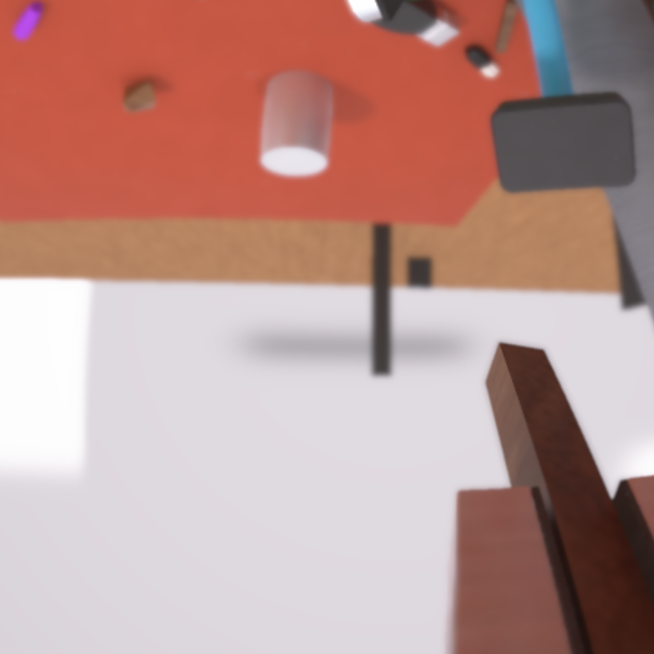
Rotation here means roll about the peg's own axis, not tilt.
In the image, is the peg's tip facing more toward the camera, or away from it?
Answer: Away
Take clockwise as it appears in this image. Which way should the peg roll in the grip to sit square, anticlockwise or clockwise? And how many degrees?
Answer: 11° anticlockwise
